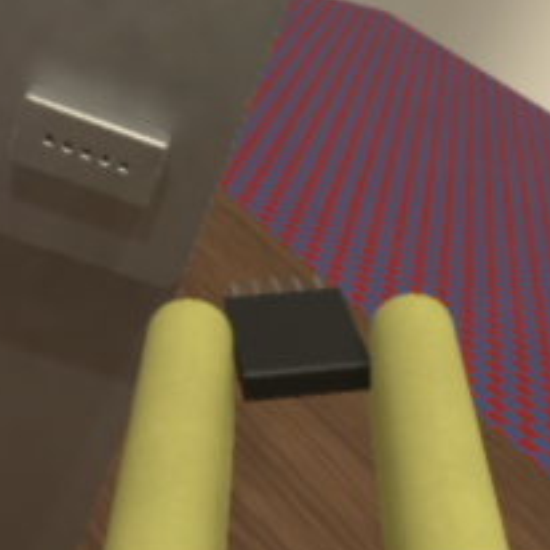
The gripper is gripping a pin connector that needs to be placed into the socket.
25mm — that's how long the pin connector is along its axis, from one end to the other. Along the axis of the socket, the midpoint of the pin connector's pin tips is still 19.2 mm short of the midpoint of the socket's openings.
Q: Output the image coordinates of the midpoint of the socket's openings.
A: [86, 153]
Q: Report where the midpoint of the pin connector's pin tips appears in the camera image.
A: [274, 282]
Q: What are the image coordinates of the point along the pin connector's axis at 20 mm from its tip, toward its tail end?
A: [300, 360]
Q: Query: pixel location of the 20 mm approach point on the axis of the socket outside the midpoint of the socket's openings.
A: [66, 204]
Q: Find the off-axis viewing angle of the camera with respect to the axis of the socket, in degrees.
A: 19 degrees
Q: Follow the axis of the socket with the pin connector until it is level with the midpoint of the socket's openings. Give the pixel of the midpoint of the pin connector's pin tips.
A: [272, 226]
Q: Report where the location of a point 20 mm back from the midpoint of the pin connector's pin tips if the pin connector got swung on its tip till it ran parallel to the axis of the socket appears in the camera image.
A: [276, 354]
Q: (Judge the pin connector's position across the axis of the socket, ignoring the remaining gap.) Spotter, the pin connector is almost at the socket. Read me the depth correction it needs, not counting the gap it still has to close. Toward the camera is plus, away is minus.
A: +6 mm
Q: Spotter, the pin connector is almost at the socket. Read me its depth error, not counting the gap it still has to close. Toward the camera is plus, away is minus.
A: -6 mm
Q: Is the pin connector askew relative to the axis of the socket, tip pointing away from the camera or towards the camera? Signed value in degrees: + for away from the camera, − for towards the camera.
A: -1
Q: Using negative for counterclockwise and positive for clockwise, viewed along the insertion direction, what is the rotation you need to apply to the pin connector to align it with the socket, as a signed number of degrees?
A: +23°
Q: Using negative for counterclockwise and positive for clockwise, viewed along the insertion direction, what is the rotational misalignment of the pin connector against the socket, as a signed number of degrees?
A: -23°
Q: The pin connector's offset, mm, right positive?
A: 26 mm
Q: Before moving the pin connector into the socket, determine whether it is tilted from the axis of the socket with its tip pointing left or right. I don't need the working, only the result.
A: Left
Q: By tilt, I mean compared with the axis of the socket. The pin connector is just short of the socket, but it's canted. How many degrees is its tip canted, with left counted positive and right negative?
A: +8°
